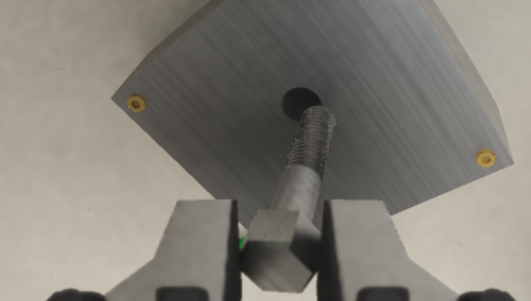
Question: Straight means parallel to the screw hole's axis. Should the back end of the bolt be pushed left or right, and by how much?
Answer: Right, 2°

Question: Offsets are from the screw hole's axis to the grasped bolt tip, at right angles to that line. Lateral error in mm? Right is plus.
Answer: 4.7 mm

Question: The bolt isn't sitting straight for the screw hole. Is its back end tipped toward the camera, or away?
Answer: Away

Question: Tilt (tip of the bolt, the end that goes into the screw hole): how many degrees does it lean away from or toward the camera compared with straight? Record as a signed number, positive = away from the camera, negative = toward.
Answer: -2°

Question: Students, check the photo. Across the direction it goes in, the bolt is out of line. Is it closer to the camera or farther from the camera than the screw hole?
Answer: Closer
